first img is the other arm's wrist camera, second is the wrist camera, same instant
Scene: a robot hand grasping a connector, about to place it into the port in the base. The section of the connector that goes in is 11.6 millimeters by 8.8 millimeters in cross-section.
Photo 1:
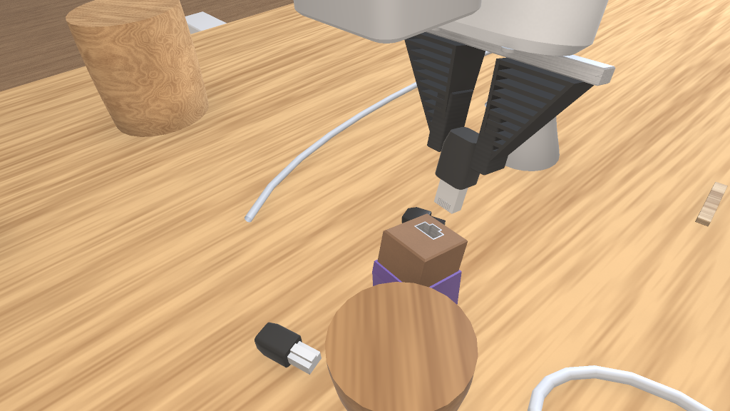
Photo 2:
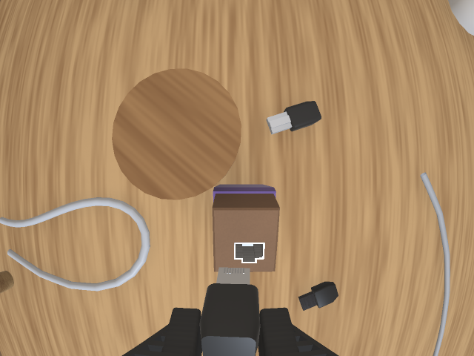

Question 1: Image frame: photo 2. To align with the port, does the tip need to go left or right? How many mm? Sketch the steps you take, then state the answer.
Tip at (234, 274), port at (249, 251)
Gap along the axis ≈ 18.3 mm
Pushed straight in, it lands at (234, 250)
Its miss has a component of 14.8 px left
Scale that way ≈ 2.26 px/mm
Offset = 14.8 / 2.26 = 6.5 mm
=> Right, 6.5 mm
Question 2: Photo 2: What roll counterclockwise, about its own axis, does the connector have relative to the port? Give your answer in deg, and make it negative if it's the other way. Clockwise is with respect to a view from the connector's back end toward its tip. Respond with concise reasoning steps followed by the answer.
Across its tip, its midline runs from (219, 273) to (249, 274)
Matched to the port, that would run from (219, 273) to (249, 274)
So it's rolled about 0°
=> 0
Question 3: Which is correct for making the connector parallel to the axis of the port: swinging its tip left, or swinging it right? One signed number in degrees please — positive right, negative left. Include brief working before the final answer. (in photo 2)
Tip at (234, 274)
30 mm back along its center line: (230, 331)
If it were straight, that would be at (233, 331)
The difference has a component of 3.6 px left
At about 3.47 px/mm, that's 3.6 / 3.47 = 1.0 mm
Its back end leans asin(1.0 / 30) = 2° that way, so its tip points right
=> -2
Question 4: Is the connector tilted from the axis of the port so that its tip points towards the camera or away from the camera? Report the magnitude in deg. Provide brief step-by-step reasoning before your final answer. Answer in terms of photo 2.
Tip at (234, 274)
30 mm back along its center line: (230, 331)
If it were straight, that would be at (233, 331)
The difference has a component of 0.0 px towards the camera
At about 2.23 px/mm, that's 0.0 / 2.23 = 0.0 mm
Its back end leans asin(0.0 / 30) = 0° that way
=> 0°
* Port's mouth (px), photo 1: (429, 230)
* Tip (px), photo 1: (447, 206)
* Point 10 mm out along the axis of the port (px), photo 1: (433, 214)
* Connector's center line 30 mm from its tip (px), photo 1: (464, 150)
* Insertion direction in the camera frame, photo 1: [-0.14, 0.85, 0.52]
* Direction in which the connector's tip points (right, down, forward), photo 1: [-0.16, 0.83, 0.54]
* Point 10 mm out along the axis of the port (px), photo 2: (250, 263)
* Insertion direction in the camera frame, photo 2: [0.02, -0.23, 0.97]
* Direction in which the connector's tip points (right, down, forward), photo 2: [0.05, -0.23, 0.97]
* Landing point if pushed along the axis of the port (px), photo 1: (438, 237)
